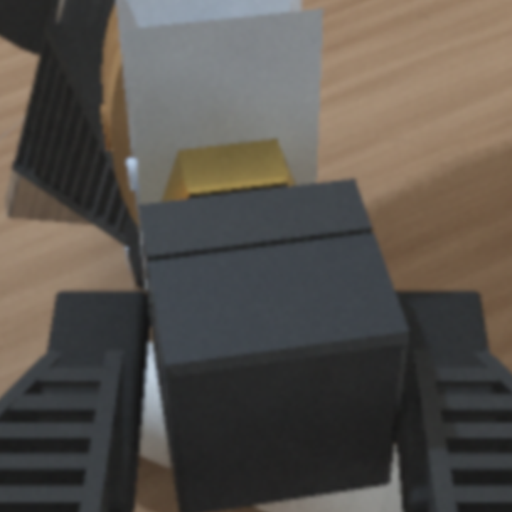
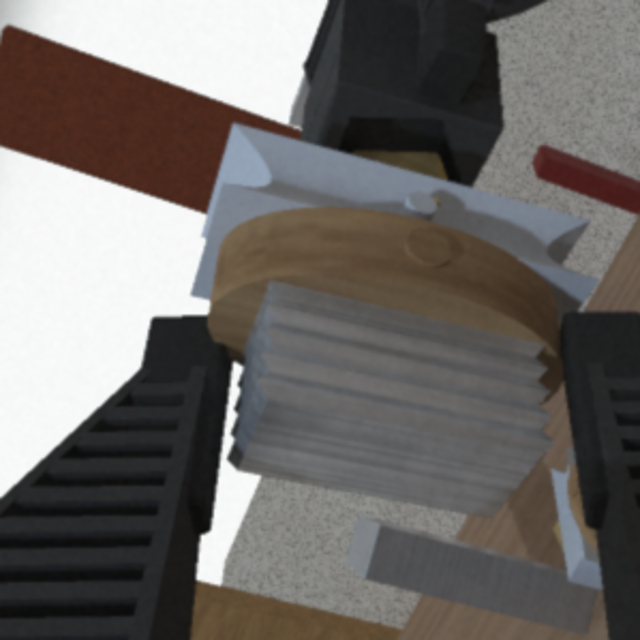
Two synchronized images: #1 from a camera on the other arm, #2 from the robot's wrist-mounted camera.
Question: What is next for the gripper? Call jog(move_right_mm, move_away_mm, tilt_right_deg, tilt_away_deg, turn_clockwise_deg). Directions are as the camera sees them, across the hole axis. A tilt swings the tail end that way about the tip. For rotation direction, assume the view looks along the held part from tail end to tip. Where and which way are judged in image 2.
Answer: jog(-0.1, 0.1, 0, 0, 0)

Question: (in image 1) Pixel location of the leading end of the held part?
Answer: (239, 237)

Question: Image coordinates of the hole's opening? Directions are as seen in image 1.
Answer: (248, 271)

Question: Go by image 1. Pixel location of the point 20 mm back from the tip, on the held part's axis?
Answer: (213, 132)

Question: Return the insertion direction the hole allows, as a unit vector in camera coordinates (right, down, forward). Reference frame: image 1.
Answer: [0.18, 0.72, -0.67]

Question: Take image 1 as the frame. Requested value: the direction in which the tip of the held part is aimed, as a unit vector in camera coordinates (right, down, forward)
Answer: [0.18, 0.72, -0.67]

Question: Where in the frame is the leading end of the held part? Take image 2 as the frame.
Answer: (395, 192)

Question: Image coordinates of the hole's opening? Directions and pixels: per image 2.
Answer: (395, 166)

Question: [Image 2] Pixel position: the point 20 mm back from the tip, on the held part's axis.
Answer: (392, 296)

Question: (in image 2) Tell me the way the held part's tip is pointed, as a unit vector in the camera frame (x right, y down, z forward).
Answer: [0.00, -0.77, 0.64]

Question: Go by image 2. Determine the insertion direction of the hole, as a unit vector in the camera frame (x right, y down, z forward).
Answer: [0.00, -0.77, 0.64]

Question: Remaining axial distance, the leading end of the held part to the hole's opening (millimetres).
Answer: 5.7 mm

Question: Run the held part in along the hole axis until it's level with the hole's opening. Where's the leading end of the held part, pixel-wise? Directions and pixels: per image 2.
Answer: (395, 166)

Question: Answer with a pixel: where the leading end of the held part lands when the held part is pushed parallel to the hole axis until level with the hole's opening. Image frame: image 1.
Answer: (247, 271)
